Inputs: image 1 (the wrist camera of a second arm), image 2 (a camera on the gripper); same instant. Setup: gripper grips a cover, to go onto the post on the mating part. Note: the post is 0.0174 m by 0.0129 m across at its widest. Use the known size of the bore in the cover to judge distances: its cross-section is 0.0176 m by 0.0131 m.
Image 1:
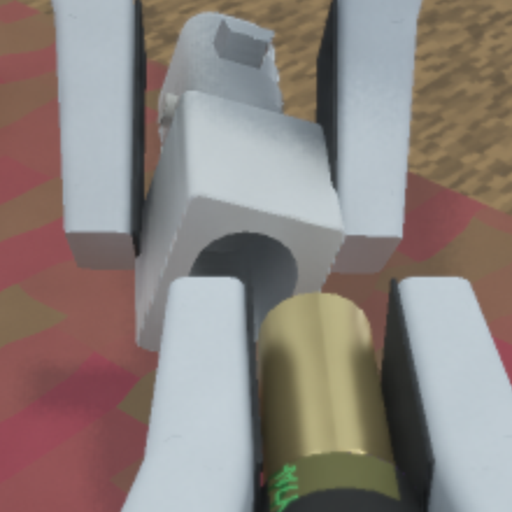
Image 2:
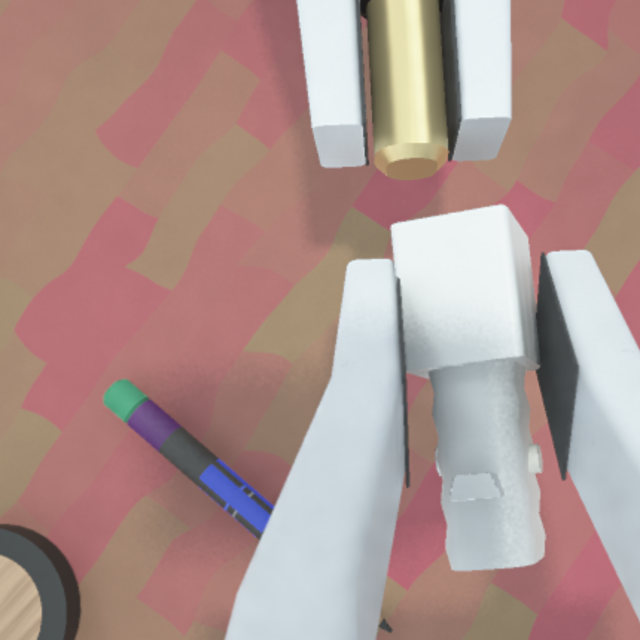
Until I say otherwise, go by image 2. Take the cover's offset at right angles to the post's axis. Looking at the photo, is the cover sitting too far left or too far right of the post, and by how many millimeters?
Too far right, 8.2 mm
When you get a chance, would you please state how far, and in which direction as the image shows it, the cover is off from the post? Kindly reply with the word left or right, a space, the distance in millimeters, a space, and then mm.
right 8.2 mm
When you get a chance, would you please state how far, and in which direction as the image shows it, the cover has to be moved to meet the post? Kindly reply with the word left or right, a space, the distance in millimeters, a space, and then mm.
left 8.2 mm
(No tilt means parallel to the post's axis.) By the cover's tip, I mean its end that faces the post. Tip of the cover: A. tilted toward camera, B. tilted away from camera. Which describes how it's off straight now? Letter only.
B
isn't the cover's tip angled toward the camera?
no
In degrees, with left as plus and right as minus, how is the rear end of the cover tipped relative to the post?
-2.4°
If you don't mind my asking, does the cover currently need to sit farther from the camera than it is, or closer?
closer
